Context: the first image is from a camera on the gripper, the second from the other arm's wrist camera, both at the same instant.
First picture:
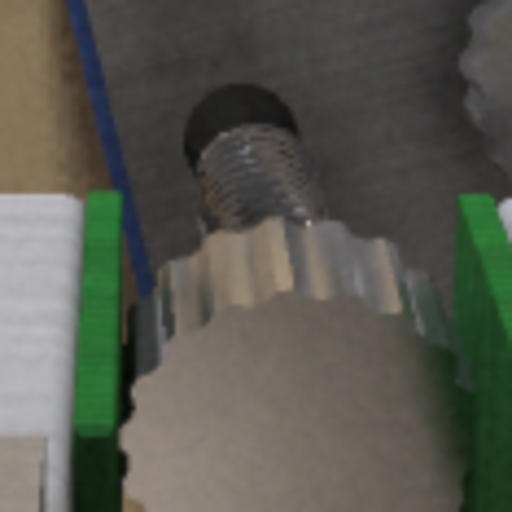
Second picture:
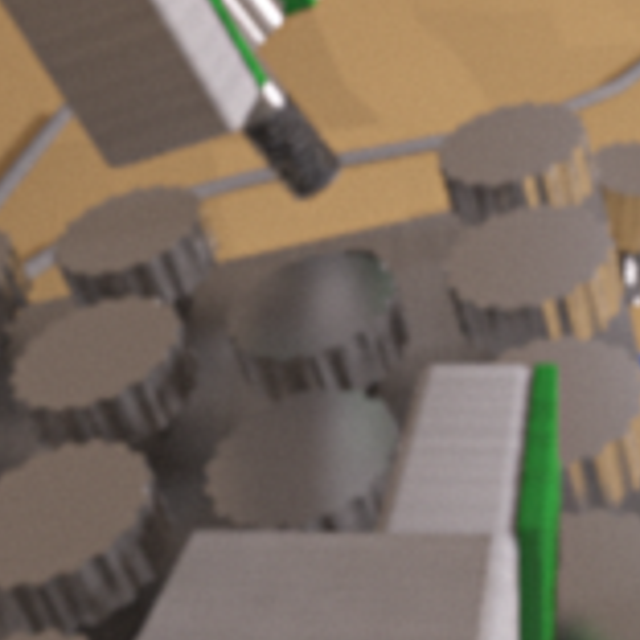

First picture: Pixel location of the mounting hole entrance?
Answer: (241, 141)
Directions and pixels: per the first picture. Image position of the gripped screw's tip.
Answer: (254, 175)
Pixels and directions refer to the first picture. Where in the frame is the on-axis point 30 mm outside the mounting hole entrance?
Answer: (268, 209)
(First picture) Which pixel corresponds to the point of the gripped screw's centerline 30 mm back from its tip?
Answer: (292, 402)
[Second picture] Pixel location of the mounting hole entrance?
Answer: (347, 268)
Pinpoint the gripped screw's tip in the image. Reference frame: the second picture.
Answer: (318, 181)
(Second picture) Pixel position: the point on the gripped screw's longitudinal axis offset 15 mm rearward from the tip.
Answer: (261, 109)
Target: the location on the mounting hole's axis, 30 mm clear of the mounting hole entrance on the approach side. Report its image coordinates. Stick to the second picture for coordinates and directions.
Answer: (294, 111)
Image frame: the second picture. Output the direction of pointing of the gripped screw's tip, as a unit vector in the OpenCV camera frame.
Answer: [0.51, 0.74, 0.43]
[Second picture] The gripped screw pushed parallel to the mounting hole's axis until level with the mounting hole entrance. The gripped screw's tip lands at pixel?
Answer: (347, 268)
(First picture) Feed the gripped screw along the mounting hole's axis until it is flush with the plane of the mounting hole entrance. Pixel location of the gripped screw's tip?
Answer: (241, 140)
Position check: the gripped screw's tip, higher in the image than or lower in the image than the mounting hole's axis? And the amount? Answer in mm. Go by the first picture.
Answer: higher, 0.1 mm
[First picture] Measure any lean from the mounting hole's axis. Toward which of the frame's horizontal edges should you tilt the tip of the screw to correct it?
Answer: Toward the bottom edge
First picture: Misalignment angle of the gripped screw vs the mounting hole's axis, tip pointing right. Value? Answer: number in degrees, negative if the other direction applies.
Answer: -1
